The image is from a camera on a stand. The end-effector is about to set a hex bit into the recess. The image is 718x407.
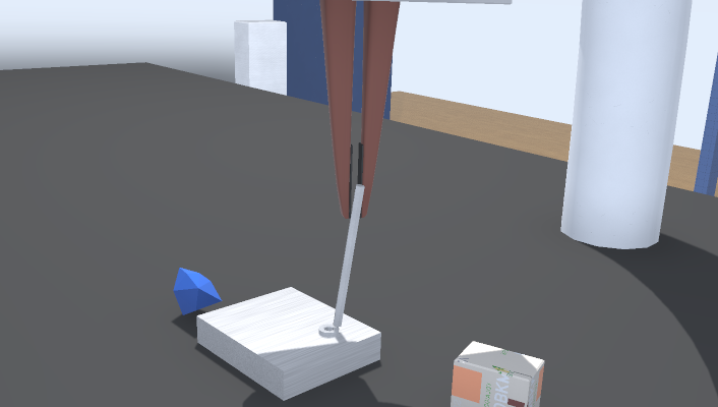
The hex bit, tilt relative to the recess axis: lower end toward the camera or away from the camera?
away
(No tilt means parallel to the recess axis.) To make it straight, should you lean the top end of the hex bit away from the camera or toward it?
away
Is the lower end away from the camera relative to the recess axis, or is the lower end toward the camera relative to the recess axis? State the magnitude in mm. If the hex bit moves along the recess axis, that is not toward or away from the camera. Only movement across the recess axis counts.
away, 0.7 mm
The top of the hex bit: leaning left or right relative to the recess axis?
right
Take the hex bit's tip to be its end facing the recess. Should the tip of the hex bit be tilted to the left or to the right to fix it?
The tip should be tilted to the right.
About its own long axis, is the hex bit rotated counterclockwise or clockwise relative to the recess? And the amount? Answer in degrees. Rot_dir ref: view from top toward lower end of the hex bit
Can't tell exactly from this view: somewhere between 20 deg clockwise and 31 deg counterclockwise. I'd look again from closer, or from another side.
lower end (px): [337, 325]
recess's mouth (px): [328, 328]
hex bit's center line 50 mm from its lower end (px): [354, 220]
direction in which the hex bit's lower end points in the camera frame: [-0.17, 0.93, 0.33]
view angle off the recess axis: 64 deg
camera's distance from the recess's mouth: 34.2 cm
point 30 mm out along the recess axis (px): [330, 265]
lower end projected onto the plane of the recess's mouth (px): [337, 327]
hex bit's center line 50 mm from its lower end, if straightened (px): [339, 217]
